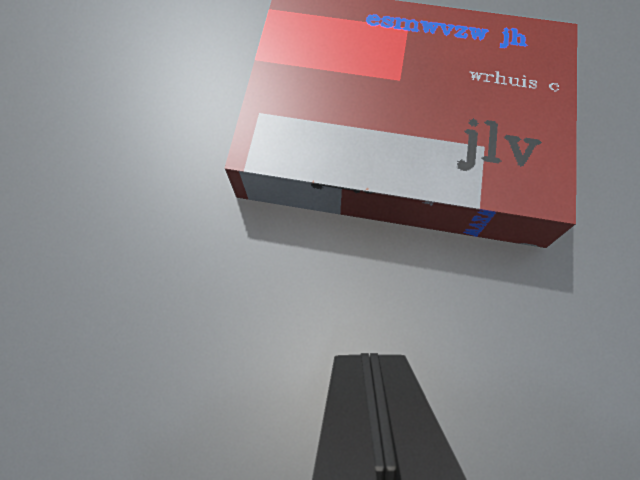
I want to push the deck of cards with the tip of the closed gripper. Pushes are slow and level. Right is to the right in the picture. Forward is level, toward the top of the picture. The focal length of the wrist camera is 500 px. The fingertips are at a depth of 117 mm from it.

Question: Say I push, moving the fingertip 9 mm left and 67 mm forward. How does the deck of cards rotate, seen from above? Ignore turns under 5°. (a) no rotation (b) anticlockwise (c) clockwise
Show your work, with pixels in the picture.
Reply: The push goes from (368, 365) to (328, 120).
In the picture, it goes mostly up.
The center of mass is at (405, 111). Projected to the push's height, it's at (408, 102).
The push's line passes left of the center of mass.
Pushing up, left of the center of mass, turns it clockwise.
Answer: c

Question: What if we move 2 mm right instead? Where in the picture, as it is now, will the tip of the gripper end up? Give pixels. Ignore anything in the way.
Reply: (376, 365)

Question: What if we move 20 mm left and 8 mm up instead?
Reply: (278, 361)

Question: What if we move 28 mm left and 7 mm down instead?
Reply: (254, 368)

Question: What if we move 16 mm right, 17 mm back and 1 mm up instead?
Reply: (444, 446)
